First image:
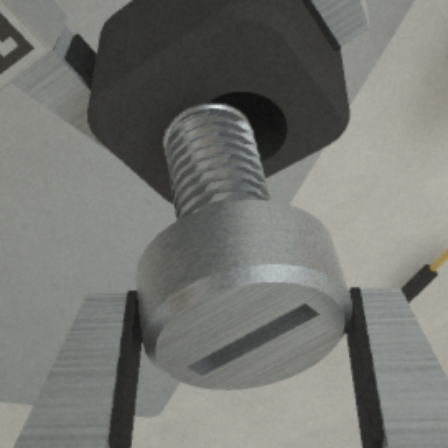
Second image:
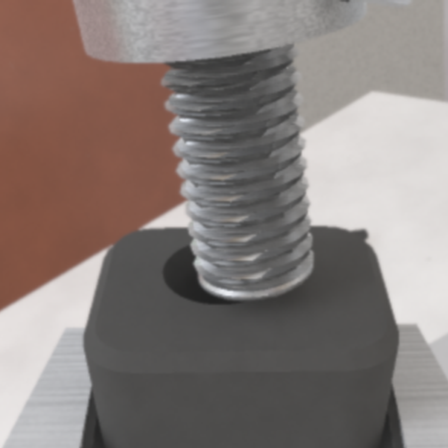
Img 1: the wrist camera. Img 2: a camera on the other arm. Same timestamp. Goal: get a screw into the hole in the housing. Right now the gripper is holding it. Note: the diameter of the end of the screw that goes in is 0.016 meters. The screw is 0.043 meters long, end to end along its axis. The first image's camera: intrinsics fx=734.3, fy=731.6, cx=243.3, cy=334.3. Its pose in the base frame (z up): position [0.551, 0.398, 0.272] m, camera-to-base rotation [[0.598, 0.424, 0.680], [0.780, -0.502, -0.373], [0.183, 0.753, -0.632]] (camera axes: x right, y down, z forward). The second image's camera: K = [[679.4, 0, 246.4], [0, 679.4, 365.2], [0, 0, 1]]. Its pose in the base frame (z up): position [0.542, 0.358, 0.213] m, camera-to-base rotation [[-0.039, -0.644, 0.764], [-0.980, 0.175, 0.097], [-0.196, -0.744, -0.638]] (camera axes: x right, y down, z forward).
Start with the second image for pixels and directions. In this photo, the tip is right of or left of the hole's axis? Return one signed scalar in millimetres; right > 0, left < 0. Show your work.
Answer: Tip at (255, 272), hole at (221, 269)
Gap along the axis ≈ 1.6 mm
Pushed straight in, it lands at (255, 282)
Its miss has a component of 34.0 px right
Scale that way ≈ 7.27 px/mm
Offset = 34.0 / 7.27 = 4.7 mm
Answer: 4.7
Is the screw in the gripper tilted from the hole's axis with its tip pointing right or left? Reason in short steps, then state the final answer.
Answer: Tip at (255, 272)
30 mm back along its center line: (224, 28)
If it were straight, that would be at (257, 33)
The difference has a component of 32.1 px left
At about 9.37 px/mm, that's 32.1 / 9.37 = 3.4 mm
Its tail end leans asin(3.4 / 30) = 7° that way, so its tip points right
Answer: Right
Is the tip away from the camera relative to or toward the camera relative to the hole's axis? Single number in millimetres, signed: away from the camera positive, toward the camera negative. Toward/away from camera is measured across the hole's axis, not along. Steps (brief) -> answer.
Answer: The second image: tip at (255, 272), hole at (221, 269)
The first image: tip at (208, 137), hole at (240, 130)
Let g be the gap along the axis, d the offset away from the second image's camera, and s the offset to the right in the second image
s ≈ 4.7 mm
In the second image it looks -0.6 mm out along the axis: 0.83 g + 0.56 d - 0.02 s = -0.6
In the first image it looks -5.7 mm across the axis (right is positive): 0.57 d - 0.82 s = -5.7
Solving: g = 1.6 mm, d = -3.2 mm
Answer: -3.2
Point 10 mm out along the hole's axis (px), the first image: (241, 170)
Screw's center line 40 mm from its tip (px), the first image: (247, 324)
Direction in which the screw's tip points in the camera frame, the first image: [-0.17, -0.82, 0.54]
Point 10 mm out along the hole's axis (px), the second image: (219, 204)
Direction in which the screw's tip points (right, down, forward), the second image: [0.12, 0.81, 0.58]
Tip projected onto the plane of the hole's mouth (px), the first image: (208, 131)
